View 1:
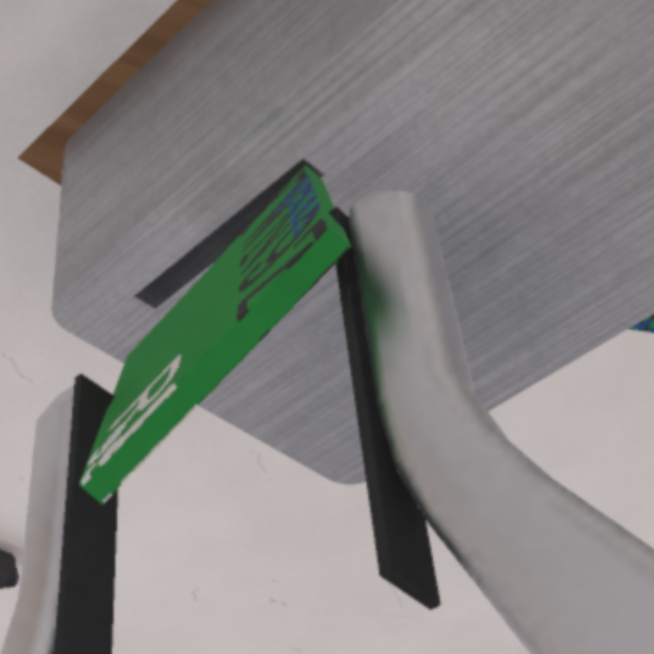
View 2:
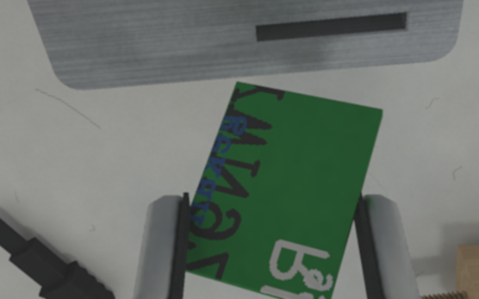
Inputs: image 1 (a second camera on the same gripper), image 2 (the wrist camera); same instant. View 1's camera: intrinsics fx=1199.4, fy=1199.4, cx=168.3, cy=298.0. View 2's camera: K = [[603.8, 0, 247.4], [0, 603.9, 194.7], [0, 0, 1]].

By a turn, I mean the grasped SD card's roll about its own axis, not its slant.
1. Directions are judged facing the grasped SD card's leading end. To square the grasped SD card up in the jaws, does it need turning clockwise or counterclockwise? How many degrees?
Counterclockwise, 10.5 deg

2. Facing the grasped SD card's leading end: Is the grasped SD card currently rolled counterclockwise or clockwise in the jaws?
Clockwise

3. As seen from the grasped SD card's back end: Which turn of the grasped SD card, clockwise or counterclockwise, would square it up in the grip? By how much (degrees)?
Clockwise, 10.5 deg

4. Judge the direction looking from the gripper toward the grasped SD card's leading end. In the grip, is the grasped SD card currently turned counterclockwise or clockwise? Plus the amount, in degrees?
Counterclockwise, 10.5 deg
